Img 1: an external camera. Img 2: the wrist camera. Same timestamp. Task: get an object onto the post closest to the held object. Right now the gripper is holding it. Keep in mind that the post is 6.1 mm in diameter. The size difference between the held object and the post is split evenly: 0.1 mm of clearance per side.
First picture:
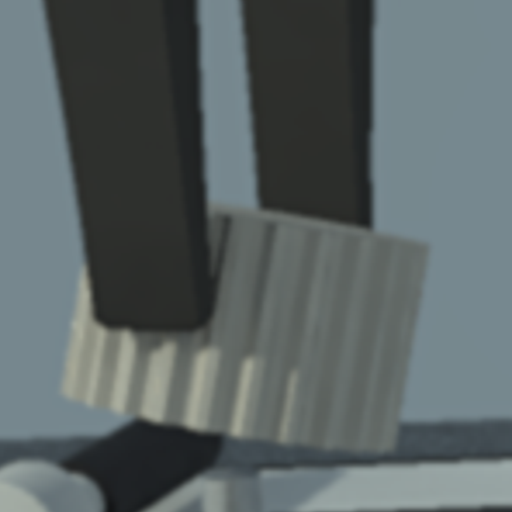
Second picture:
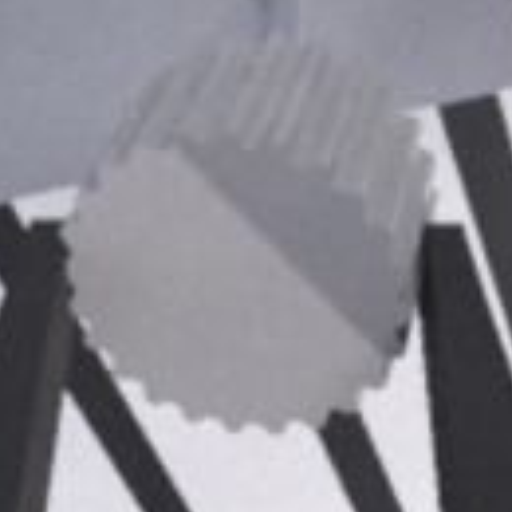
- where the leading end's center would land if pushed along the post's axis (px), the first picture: (232, 473)
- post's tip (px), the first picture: (231, 473)
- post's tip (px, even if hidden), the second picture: (278, 145)

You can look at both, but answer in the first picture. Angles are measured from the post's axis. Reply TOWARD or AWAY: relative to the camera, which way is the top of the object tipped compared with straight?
AWAY
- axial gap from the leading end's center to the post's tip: 5 mm
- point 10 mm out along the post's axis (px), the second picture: (278, 207)
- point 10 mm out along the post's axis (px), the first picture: (224, 376)
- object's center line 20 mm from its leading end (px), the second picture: (233, 286)
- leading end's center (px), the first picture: (228, 420)
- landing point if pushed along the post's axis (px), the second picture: (277, 145)

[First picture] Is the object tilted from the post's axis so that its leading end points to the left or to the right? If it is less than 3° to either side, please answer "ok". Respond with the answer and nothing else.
left

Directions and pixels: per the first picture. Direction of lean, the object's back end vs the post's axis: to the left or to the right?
right
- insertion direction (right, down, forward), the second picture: [0.02, -0.61, 0.79]
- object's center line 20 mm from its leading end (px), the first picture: (263, 224)
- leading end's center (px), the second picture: (277, 178)

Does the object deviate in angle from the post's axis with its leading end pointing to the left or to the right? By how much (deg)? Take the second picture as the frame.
right, 12°

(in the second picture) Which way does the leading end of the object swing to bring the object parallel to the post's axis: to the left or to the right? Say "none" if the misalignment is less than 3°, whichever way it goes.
left
